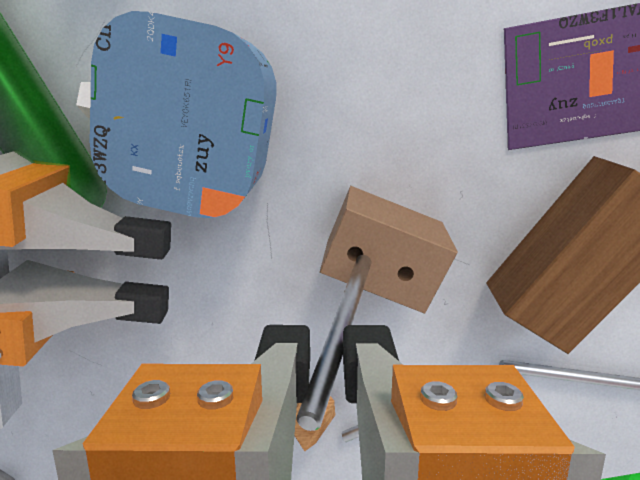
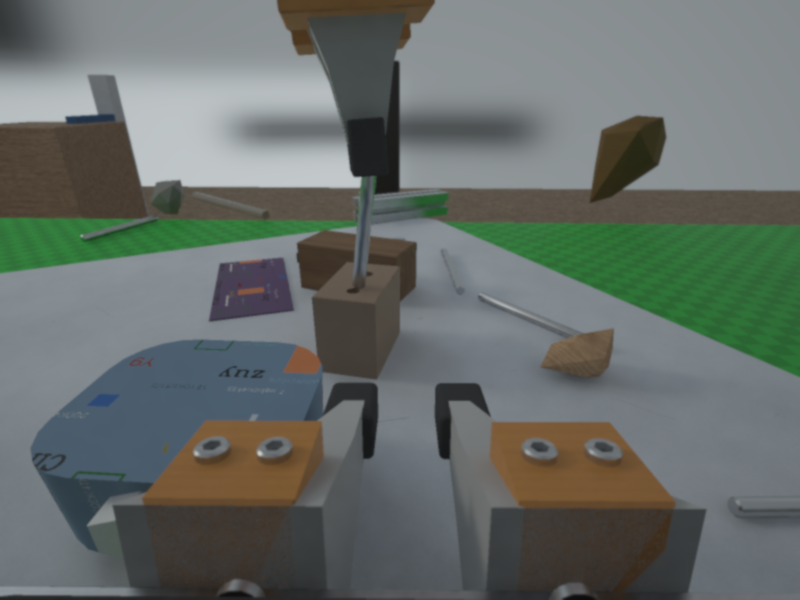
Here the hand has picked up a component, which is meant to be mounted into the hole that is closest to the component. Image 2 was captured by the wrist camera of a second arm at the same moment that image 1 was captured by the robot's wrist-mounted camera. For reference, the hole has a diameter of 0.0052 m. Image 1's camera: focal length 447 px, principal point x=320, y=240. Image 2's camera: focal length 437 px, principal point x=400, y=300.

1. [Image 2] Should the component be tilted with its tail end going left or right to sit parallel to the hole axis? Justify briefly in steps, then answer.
Tip at x=358, y=286
30 mm back along its center line: x=365, y=211
If it were straight, that would be at x=355, y=207
The difference has a component of 9.9 px right
At about 2.9 px/mm, that's 9.9 / 2.9 = 3.4 mm
Its tail end leans asin(3.4 / 30) = 7° that way, so its tip points left
Answer: Left

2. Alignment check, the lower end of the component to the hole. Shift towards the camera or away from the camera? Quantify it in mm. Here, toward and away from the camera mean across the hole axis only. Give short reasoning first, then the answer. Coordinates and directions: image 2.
Image 2: tip at x=358, y=286, hole at x=353, y=290
Image 1: tip at x=364, y=260, hole at x=355, y=253
Let g be the gap along the axis, d the offset away from image 2's camera, and s the offset to the right in image 2
s ≈ 2.0 mm
In image 2 it looks 1.6 mm out along the axis: 0.92 g + 0.4 d = 1.6
In image 1 it looks 3.0 mm across the axis (right is positive): 1.0 d + 0.03 s = 3.0
Solving: g = 0.5 mm, d = 2.9 mm
Answer: 2.9 mm towards

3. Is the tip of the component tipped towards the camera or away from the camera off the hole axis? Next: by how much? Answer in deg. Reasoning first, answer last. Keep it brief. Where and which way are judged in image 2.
If it were straight, the component would be seen about 67° from end-on
It's seen about 59° from end-on
Its tail end leans 67 - 59 = 8° towards the camera, so its tip points away from the camera
Answer: 8 degrees away

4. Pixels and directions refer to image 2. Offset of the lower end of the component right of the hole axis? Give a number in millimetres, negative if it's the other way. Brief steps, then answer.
Tip at x=358, y=286, hole at x=353, y=290
Gap along the axis ≈ 0.5 mm
Pushed straight in, it lands at x=358, y=287
Its miss has a component of 5.4 px right
Scale that way ≈ 2.67 px/mm
Offset = 5.4 / 2.67 = 2.0 mm
Answer: 2.0
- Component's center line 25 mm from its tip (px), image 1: x=349, y=303
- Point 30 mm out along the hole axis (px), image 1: x=351, y=295
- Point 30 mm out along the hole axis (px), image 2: x=349, y=211
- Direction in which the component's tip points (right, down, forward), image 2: [-0.13, 0.84, 0.53]
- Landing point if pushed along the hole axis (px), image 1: x=364, y=260
